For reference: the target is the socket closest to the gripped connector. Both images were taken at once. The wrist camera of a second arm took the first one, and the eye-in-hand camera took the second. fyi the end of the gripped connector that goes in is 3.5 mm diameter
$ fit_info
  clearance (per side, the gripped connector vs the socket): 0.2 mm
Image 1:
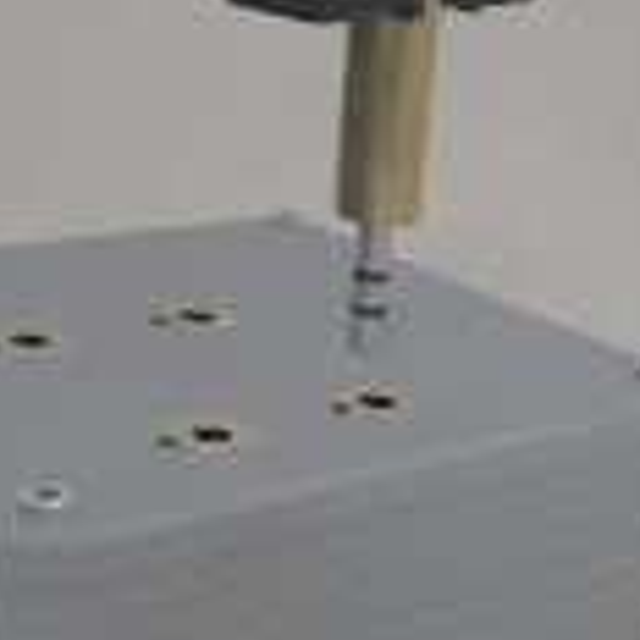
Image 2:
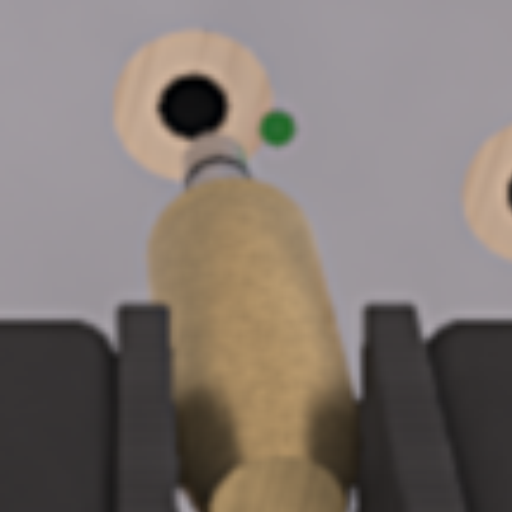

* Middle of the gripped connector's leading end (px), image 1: [364, 352]
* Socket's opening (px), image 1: [377, 401]
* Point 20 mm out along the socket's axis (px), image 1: [394, 203]
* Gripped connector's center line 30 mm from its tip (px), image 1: [391, 44]
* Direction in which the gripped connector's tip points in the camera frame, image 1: [-0.15, 0.90, 0.42]
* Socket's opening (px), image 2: [193, 106]
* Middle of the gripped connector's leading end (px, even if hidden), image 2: [213, 160]
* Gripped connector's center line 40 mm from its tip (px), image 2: [274, 494]
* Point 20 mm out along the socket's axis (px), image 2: [203, 247]
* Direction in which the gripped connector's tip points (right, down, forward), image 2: [-0.03, -0.42, 0.91]
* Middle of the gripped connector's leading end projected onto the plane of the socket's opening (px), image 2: [210, 128]
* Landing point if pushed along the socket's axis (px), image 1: [360, 400]

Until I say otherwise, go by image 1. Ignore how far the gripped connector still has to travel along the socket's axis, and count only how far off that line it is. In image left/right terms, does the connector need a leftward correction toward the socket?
No

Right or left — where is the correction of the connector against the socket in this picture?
Right

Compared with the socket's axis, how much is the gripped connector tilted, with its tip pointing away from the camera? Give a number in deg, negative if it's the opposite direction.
2
